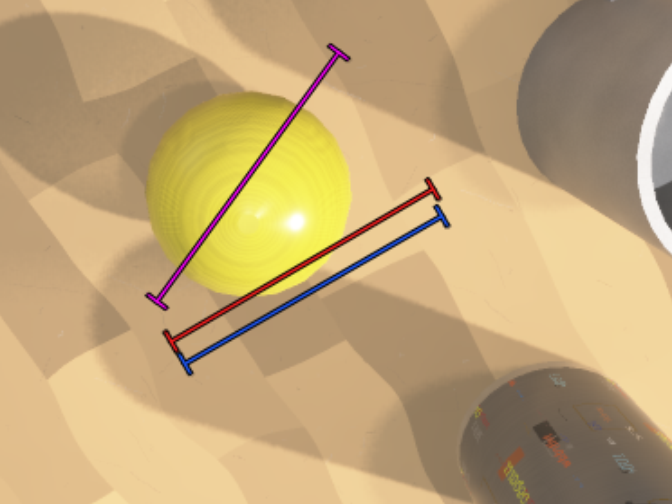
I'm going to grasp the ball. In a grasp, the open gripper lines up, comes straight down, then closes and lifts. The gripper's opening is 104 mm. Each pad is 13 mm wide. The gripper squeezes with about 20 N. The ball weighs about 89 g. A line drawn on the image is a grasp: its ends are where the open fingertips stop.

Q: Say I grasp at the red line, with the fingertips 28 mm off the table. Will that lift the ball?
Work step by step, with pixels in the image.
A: Open fingertips: [171, 341] and [432, 189]
Way in: clear.
The fingers overlap it by 26 mm from their tips.
They meet a corner or a slope.
That's too steep for friction to hold.
Answer: No.
